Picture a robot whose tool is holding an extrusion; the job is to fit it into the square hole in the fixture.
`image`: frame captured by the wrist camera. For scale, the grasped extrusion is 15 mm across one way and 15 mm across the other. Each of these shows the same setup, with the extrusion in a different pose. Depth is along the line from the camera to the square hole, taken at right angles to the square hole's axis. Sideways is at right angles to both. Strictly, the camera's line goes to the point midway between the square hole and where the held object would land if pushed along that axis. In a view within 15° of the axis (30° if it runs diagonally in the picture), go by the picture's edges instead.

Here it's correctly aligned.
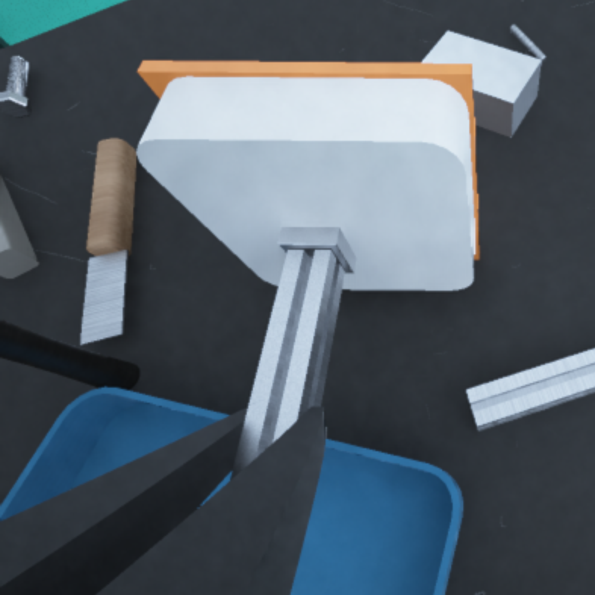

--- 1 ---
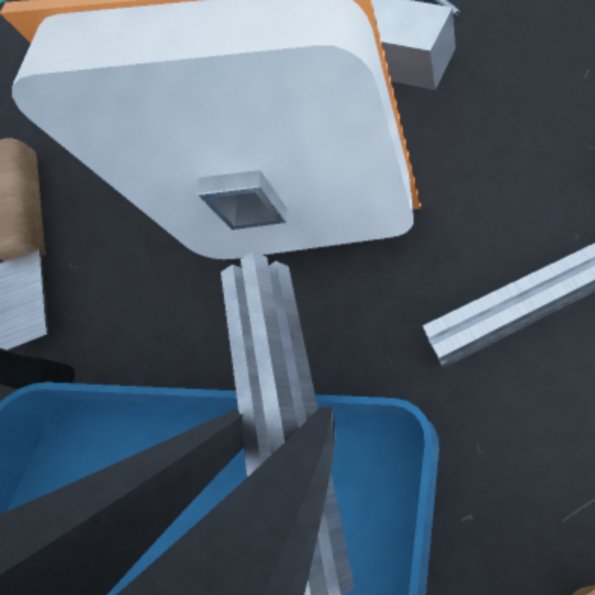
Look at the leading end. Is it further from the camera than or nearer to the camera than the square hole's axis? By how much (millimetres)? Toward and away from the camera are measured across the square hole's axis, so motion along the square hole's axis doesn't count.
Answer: 10.5 mm further

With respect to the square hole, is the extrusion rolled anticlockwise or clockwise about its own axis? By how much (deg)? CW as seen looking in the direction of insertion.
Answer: 23 degrees anticlockwise

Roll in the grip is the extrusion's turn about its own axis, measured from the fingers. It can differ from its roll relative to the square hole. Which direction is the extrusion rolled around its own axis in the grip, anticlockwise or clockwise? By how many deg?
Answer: 23 degrees anticlockwise
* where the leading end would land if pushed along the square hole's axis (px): (258, 230)
